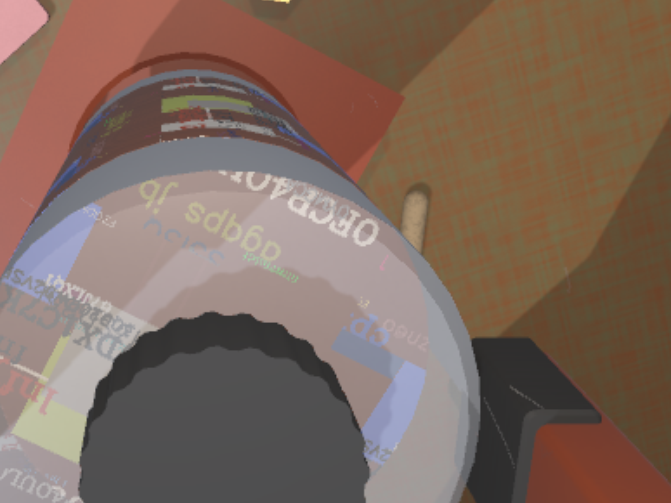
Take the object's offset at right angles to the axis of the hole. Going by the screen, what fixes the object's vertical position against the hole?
Bring it lower
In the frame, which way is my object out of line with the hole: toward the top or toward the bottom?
top
